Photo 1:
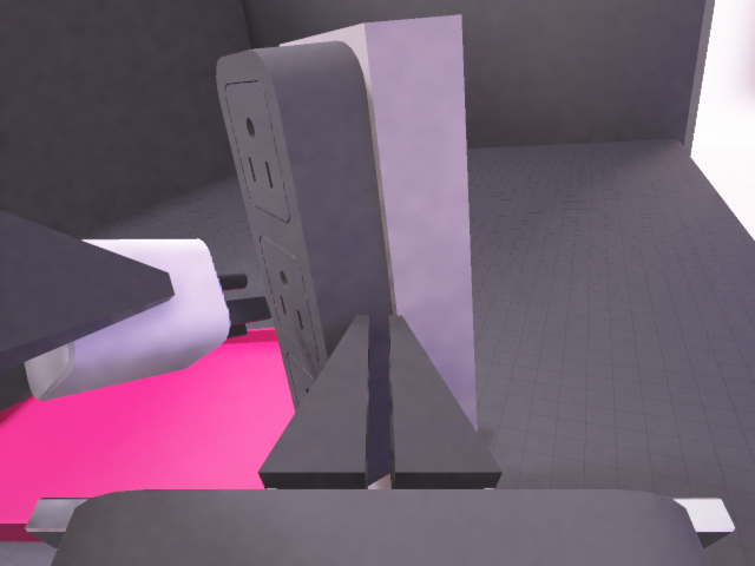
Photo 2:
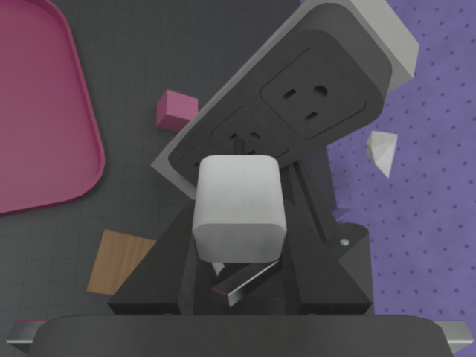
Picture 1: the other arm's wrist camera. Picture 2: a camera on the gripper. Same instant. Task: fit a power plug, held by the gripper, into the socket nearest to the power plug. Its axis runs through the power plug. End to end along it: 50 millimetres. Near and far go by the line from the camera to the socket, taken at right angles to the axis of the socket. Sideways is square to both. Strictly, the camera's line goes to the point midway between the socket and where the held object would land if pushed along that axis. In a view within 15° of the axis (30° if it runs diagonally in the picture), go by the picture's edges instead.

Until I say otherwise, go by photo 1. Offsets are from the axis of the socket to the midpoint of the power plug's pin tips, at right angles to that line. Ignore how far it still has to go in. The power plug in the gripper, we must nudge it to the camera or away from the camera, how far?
To the camera, 0.8 mm.
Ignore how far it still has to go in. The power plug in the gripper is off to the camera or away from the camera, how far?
Away from the camera, 0.8 mm.
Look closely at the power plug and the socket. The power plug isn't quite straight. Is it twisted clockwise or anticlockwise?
anticlockwise
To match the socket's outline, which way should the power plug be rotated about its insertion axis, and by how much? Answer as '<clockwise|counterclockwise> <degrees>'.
clockwise 38
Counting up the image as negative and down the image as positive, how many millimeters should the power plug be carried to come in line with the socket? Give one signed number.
+3.2 mm
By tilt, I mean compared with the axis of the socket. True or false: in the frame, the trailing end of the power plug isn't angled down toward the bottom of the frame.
True
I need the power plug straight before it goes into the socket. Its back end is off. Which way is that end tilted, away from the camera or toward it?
Toward the camera.
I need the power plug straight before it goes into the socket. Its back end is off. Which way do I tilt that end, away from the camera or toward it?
Away from the camera.
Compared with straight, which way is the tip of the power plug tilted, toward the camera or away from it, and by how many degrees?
Away from the camera, 23°
